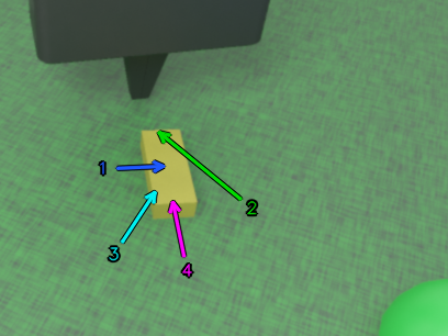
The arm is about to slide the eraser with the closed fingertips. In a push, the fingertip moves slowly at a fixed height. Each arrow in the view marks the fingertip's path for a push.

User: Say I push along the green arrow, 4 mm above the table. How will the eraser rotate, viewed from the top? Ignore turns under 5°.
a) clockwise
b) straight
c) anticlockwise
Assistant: c
